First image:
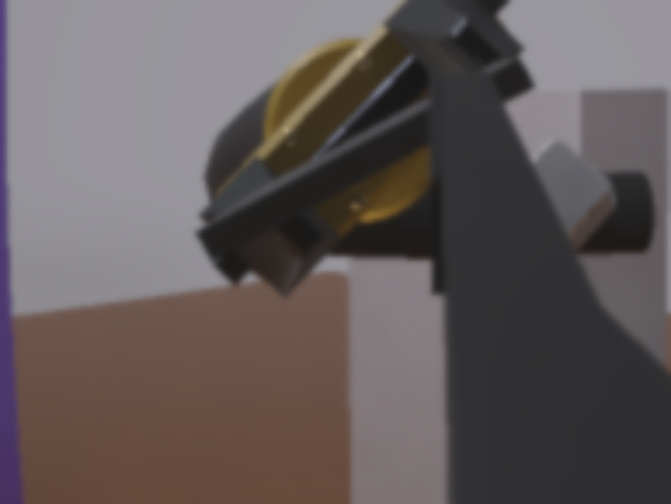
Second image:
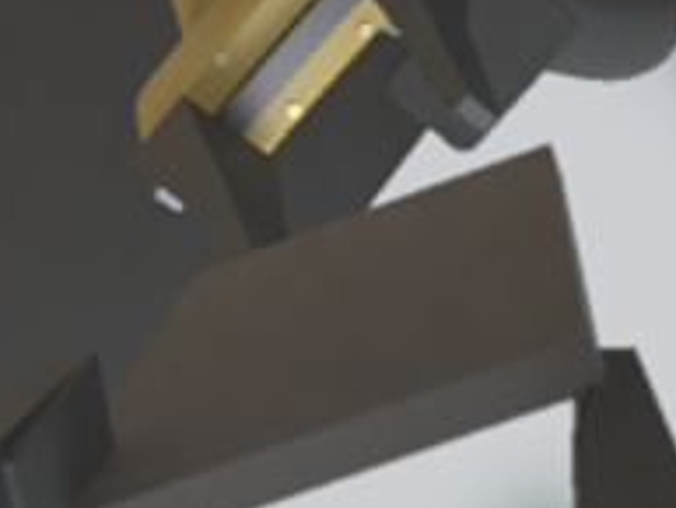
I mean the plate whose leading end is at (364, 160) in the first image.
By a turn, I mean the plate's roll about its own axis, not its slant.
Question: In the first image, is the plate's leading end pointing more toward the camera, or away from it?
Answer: toward
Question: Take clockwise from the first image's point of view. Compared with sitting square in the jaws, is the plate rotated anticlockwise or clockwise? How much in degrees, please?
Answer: 18° clockwise
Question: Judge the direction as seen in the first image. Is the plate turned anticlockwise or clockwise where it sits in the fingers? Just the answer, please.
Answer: clockwise
